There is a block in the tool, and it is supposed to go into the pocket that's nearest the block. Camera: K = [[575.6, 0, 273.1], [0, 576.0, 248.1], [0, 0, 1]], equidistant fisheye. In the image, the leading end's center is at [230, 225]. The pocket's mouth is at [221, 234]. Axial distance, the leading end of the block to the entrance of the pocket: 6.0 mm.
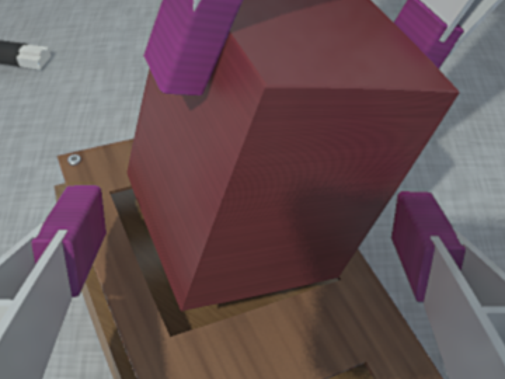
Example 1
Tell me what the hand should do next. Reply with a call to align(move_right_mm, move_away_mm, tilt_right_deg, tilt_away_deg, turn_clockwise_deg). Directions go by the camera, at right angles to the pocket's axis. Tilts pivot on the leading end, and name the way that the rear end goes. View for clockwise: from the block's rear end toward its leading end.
align(-2.4, 0.7, -7, -4, -2)
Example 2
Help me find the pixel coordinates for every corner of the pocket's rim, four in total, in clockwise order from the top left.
[108, 191], [262, 155], [341, 279], [170, 337]
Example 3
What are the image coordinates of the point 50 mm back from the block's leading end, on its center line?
[280, 104]
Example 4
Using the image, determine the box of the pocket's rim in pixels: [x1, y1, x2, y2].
[108, 155, 341, 337]
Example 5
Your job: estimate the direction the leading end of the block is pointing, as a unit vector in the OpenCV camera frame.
[-0.32, 0.62, 0.72]
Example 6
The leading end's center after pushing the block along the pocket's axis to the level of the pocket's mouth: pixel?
[228, 237]
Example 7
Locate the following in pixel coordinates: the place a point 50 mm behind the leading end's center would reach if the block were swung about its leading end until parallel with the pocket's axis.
[256, 105]
